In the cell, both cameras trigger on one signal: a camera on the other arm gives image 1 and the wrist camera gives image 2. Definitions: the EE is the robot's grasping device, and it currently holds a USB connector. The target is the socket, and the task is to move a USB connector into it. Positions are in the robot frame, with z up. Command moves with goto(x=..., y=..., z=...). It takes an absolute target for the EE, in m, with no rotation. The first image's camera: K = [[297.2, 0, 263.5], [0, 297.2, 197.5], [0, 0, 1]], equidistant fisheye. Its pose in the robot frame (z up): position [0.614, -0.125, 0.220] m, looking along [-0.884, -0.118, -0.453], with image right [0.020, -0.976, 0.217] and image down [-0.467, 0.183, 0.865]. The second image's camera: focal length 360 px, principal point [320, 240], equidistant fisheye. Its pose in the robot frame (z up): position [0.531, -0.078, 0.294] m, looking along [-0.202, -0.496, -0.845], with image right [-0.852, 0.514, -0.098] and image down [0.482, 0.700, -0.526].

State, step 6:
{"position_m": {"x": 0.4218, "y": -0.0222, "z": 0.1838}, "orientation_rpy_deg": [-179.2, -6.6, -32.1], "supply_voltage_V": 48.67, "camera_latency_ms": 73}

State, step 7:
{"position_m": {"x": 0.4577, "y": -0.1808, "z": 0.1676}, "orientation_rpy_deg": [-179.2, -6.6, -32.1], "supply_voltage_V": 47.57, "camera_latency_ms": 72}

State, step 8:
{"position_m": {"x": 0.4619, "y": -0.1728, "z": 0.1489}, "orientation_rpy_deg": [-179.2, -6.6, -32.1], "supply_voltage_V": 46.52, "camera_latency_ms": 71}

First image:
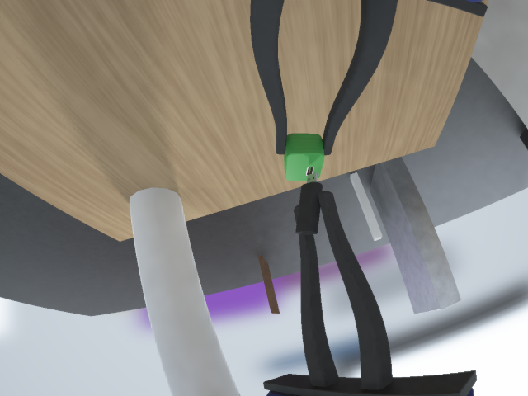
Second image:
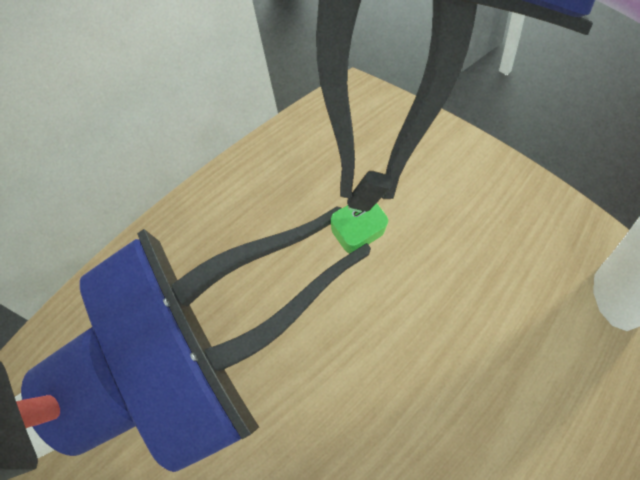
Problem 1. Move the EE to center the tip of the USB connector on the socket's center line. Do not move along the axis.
goto(x=0.4585, y=-0.1718, z=0.1488)

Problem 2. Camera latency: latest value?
71 ms

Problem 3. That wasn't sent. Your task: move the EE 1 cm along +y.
goto(x=0.4619, y=-0.1628, z=0.1489)

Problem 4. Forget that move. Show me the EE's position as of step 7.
{"x": 0.4577, "y": -0.1808, "z": 0.1676}
